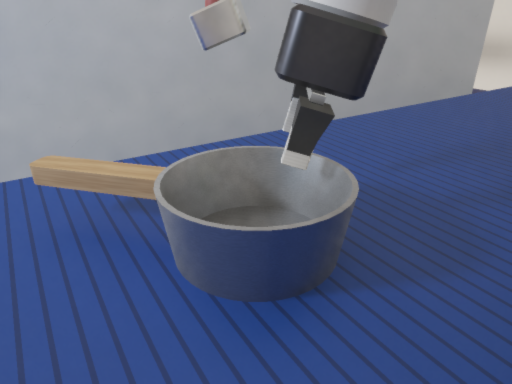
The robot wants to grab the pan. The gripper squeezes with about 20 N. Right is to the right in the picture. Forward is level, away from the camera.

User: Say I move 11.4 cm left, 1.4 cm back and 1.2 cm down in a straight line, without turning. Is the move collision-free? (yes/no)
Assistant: no
